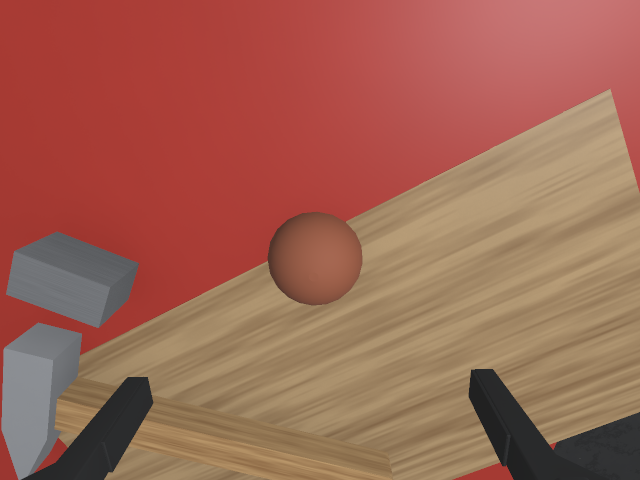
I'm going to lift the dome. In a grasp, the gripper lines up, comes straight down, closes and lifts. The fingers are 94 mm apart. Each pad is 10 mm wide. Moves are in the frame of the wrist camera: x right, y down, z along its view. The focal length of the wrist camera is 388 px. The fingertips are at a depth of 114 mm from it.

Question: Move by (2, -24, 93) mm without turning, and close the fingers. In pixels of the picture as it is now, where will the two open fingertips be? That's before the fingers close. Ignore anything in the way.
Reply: (229, 278) and (405, 272)

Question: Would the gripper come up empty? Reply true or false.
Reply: true
